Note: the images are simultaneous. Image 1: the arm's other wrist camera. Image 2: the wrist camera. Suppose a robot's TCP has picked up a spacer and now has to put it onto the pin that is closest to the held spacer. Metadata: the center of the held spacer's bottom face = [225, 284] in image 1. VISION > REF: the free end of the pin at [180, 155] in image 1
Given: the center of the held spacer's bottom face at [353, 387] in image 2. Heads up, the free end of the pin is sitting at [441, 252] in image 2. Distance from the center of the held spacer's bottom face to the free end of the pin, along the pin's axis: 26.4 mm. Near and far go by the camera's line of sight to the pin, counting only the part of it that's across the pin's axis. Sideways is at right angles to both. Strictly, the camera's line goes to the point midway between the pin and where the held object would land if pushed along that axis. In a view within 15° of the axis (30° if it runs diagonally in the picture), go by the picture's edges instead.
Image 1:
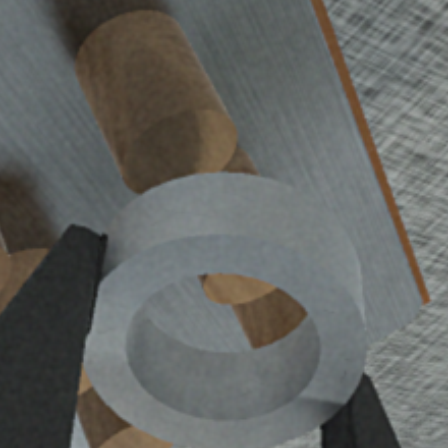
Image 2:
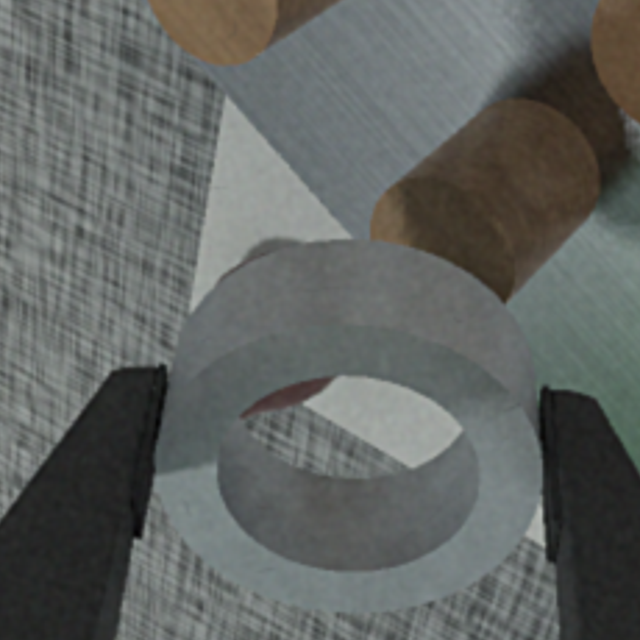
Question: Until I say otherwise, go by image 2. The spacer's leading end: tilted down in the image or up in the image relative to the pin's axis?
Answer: Up
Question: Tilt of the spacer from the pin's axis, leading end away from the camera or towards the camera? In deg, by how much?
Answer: 16 degrees away
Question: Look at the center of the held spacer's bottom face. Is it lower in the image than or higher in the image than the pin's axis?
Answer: Lower
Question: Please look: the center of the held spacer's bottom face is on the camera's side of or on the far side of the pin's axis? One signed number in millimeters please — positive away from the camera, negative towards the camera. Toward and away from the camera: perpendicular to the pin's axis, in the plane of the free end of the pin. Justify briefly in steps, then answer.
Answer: Image 2: leading end at [353, 387], pin at [441, 252]
Image 1: leading end at [225, 284], pin at [180, 155]
Let g be the gap along the axis, d the offset away from image 2's camera, and s the offset downward in image 2
s ≈ 4.0 mm
In image 2 it looks 16.0 mm out along the axis: 0.66 g + 0.75 d - 0.01 s = 16.0
In image 1 it looks -2.3 mm across the axis (right is positive): 0.99 d - 0.11 s = -2.3
Solving: g = 26.4 mm, d = -1.9 mm
=> -1.9
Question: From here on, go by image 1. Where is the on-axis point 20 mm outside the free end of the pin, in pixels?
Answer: [229, 254]
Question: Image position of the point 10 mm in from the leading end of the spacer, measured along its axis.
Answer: [223, 331]
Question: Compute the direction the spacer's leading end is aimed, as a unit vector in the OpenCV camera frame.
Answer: [0.05, -0.60, 0.80]
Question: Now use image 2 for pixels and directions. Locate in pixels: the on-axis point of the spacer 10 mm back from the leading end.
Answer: [349, 452]
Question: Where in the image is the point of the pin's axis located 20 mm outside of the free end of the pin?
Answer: [349, 337]
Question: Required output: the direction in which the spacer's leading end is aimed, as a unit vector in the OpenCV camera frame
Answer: [0.05, -0.60, 0.80]
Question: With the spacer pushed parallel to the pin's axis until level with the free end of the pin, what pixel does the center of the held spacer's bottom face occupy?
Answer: [474, 268]
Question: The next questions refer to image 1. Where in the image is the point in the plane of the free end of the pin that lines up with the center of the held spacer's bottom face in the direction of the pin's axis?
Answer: [159, 148]
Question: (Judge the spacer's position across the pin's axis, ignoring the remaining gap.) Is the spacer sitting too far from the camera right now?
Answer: No
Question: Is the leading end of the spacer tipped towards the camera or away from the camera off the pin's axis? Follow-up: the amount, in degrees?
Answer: 24 degrees away
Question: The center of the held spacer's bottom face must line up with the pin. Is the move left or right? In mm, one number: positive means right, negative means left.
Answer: 2.4
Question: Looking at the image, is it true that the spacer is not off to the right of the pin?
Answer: Yes
